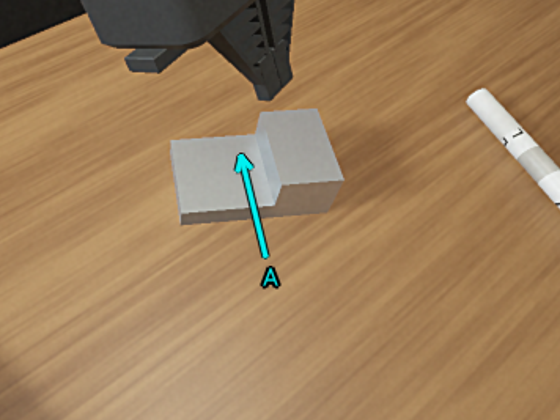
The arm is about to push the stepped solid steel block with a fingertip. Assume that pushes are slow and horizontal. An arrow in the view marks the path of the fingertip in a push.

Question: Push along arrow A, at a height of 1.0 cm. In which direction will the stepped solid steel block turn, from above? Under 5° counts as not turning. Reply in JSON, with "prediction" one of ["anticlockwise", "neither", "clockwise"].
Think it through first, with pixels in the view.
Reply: The push goes from (265, 255) to (241, 156).
In the view, it goes mostly up.
The center of mass is at (265, 168). Projected to the push's height, it's at (264, 172).
The push's line passes left of the center of mass.
Pushing up, left of the center of mass, turns it clockwise.
Answer: {"prediction": "clockwise"}
